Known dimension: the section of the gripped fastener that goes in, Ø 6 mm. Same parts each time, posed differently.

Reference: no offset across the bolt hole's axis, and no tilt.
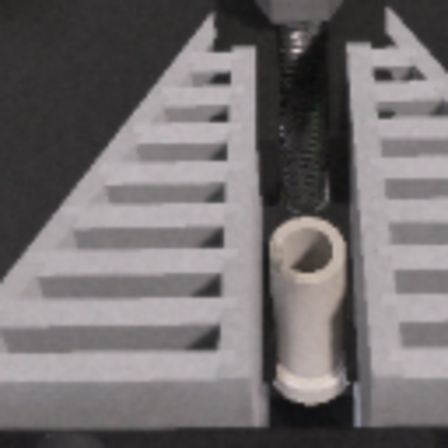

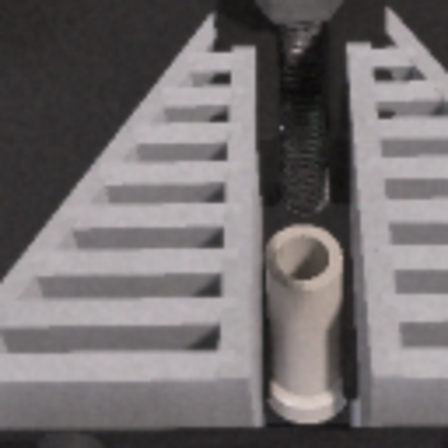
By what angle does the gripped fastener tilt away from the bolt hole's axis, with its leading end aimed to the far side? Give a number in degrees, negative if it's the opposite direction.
3.5
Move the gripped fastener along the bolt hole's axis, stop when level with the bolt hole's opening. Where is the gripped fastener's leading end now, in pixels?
[306, 249]
